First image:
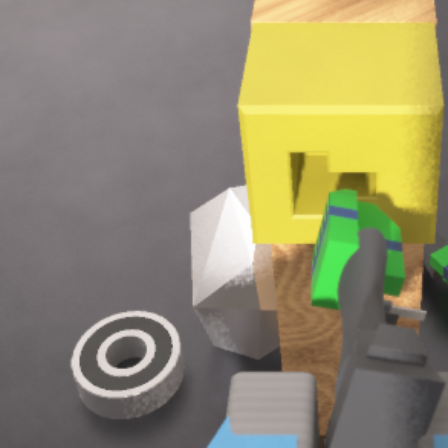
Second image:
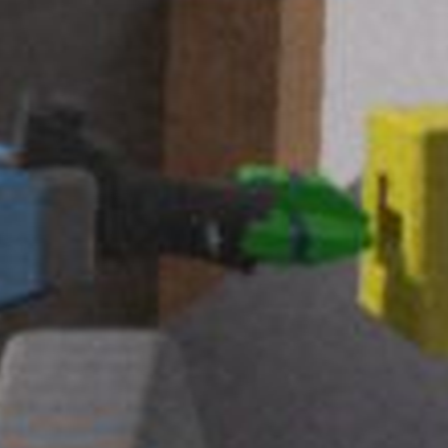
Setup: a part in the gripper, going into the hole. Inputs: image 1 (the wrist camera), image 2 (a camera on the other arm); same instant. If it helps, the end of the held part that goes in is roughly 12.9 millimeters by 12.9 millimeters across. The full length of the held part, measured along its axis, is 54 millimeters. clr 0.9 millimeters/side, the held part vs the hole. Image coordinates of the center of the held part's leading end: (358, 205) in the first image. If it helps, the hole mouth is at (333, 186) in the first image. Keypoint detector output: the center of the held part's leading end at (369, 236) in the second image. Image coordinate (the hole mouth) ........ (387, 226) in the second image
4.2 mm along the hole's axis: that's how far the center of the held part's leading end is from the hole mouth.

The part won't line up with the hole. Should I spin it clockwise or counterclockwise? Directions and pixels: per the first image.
Spin it 14° counterclockwise.

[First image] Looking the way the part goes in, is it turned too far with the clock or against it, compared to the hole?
With it

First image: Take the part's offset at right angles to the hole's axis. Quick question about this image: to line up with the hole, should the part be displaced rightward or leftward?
It should be displaced leftward.

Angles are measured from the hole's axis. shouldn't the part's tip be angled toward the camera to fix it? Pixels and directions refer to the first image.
yes

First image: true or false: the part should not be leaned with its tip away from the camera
true

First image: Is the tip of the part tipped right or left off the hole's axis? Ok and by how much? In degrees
left, 2°

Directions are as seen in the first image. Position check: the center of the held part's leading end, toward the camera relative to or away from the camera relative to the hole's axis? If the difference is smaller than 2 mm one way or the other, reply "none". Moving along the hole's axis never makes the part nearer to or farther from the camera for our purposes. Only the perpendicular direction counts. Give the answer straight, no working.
none

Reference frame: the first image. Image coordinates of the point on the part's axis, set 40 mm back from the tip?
(365, 377)

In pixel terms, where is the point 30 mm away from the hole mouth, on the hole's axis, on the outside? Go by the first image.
(328, 321)

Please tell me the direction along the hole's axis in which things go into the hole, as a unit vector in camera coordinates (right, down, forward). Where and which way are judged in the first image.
[0.00, -0.61, 0.79]

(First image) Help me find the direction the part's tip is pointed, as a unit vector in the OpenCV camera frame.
[-0.03, -0.49, 0.87]

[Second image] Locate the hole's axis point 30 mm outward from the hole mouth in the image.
(194, 236)

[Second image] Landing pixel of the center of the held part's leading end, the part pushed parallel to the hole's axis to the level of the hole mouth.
(395, 235)

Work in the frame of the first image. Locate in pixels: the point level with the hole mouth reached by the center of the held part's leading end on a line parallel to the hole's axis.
(358, 188)
